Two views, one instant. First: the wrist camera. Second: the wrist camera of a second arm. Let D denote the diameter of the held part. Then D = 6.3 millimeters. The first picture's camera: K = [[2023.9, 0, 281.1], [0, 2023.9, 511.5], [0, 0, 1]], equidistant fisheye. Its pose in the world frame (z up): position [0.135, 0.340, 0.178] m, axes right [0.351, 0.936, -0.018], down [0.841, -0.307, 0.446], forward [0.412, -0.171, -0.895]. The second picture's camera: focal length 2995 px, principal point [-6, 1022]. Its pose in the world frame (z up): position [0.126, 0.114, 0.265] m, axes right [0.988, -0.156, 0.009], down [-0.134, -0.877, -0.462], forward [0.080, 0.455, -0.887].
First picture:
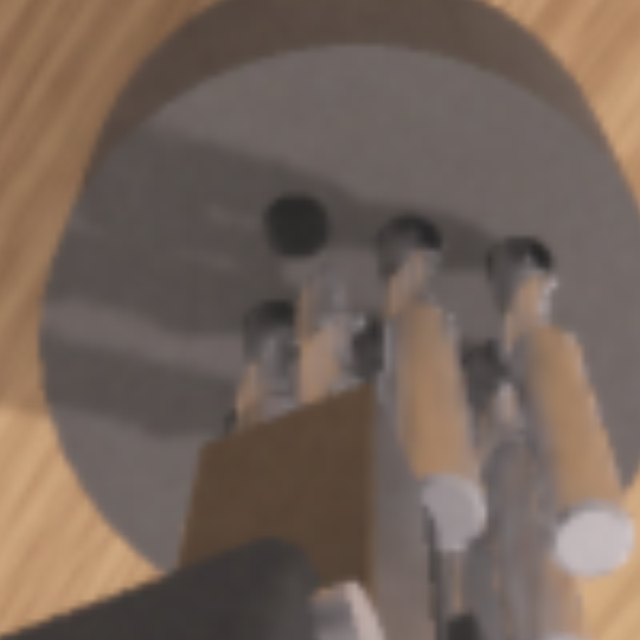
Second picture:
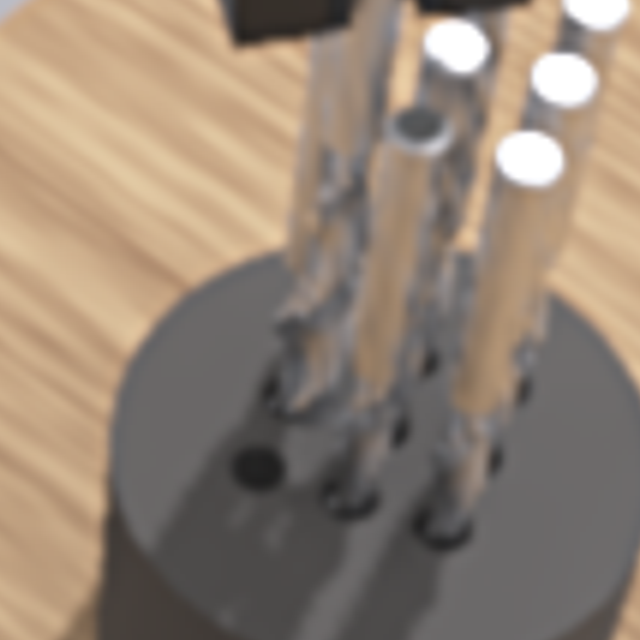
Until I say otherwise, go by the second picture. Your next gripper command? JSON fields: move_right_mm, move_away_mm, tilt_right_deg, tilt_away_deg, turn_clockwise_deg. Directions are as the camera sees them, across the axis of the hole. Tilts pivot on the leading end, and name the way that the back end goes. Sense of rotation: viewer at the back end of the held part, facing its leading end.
{"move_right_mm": -4.8, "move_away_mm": -2.9, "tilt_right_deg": 0, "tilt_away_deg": -1, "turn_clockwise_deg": 0}
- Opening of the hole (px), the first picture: [296, 227]
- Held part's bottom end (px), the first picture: [328, 297]
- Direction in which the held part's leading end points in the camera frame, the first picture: [0.00, -0.44, 0.90]
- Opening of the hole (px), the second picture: [258, 468]
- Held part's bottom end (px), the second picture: [310, 417]
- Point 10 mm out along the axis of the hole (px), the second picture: [266, 411]
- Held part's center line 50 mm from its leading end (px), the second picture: [360, 77]
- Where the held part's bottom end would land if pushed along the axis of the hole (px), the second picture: [304, 454]
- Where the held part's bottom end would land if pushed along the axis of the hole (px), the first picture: [328, 273]
